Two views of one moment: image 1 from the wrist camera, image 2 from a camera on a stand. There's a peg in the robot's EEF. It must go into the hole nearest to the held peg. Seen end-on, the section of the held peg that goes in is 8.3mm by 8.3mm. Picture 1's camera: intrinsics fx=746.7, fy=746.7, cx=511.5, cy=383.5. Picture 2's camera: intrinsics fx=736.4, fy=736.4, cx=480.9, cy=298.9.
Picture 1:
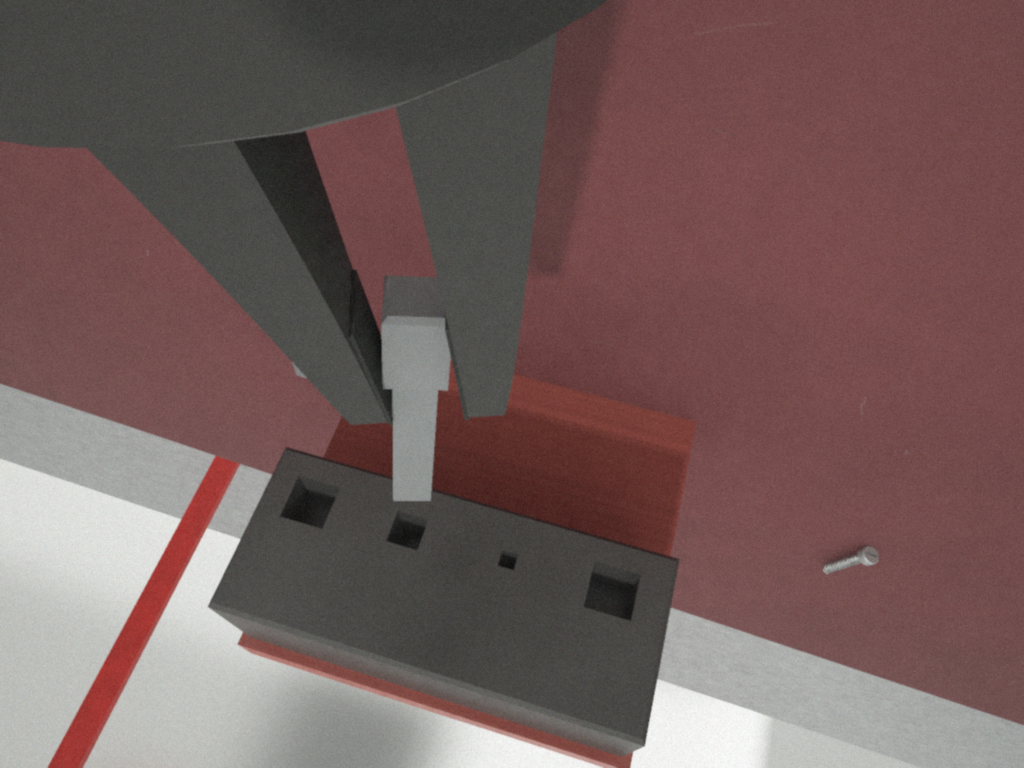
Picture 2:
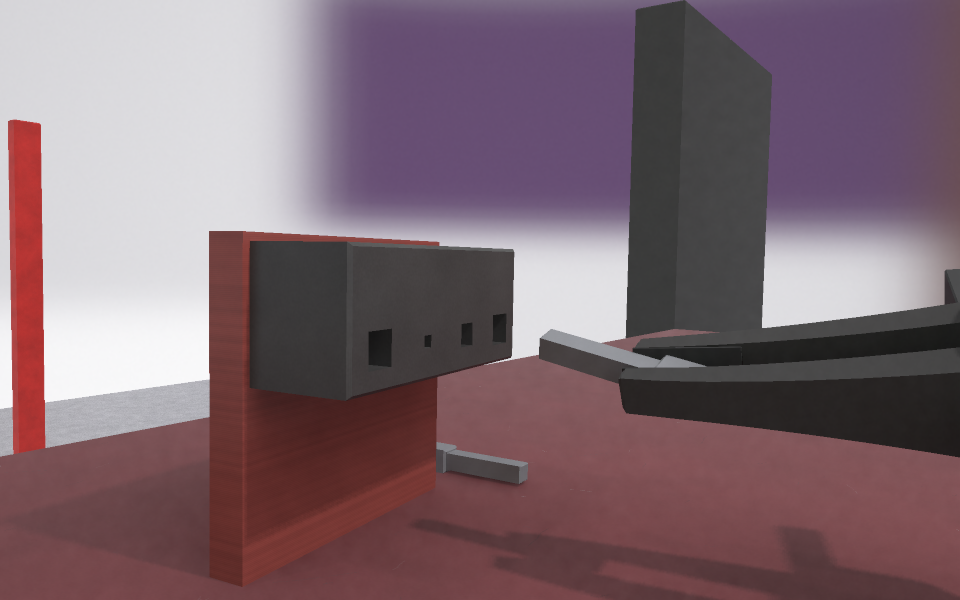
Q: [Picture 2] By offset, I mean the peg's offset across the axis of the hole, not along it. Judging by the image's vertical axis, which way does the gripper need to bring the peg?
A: Up
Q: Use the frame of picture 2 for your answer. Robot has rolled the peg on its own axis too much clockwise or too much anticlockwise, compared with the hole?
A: anticlockwise
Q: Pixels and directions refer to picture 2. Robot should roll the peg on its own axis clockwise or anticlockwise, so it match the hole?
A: clockwise
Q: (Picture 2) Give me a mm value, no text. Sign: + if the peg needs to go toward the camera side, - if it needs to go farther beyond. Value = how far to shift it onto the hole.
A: -4.7
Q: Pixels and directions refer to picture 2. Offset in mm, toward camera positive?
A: 4.7 mm
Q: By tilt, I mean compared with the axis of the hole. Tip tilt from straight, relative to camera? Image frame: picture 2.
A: 2° away from the camera.
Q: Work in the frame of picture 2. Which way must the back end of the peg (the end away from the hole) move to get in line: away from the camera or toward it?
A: Away from the camera
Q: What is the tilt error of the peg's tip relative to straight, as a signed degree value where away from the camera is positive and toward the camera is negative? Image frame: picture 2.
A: +2°
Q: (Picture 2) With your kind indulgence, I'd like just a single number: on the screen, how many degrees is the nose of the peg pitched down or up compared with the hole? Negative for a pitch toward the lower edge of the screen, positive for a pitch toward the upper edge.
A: +11°
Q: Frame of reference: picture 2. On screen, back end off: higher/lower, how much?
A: Lower, 11°
